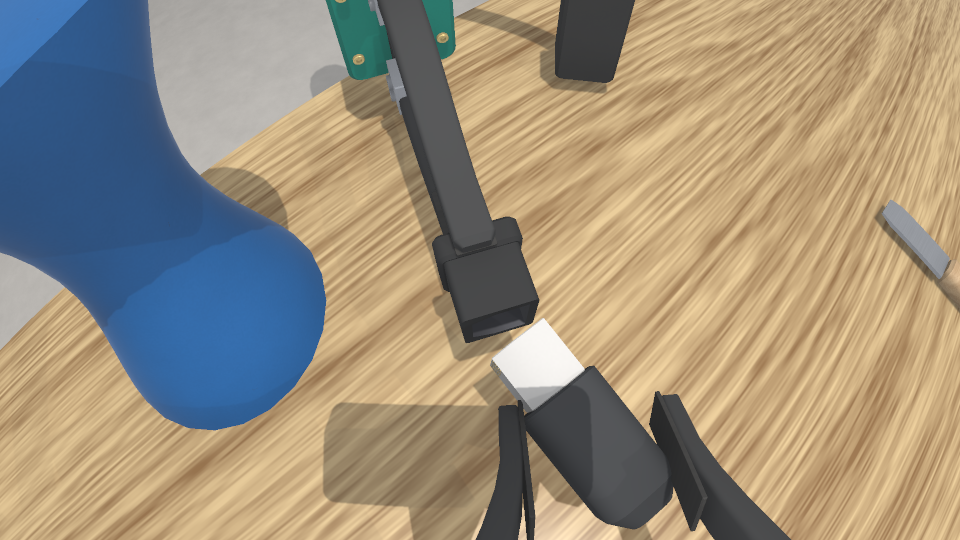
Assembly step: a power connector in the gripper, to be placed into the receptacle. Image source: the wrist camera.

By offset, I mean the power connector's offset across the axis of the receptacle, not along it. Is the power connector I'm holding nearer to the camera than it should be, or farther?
It's nearer than it should be.
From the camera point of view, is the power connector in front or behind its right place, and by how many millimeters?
In front, 11.1 mm
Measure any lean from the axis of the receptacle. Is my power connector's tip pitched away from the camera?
No.
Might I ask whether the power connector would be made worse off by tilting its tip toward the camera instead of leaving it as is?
Yes
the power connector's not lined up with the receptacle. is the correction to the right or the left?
to the left
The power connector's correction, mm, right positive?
-1.8 mm
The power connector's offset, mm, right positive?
1.8 mm
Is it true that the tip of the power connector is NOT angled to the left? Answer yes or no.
no
